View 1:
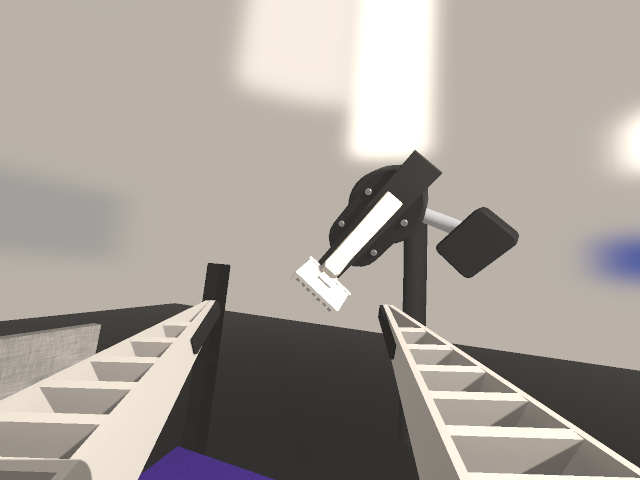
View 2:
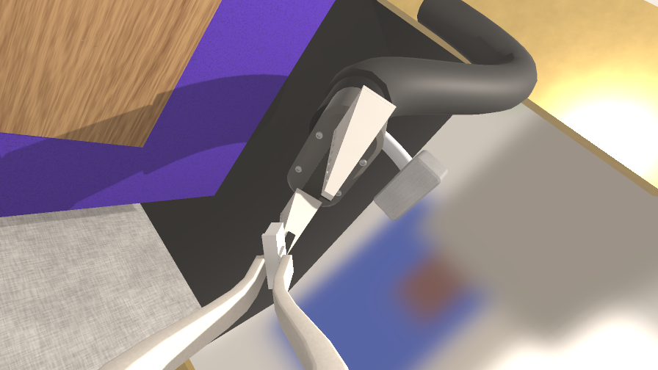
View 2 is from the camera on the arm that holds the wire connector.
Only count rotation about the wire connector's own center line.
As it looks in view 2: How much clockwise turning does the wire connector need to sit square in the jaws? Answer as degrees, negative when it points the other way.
0

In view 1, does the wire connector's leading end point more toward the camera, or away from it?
toward
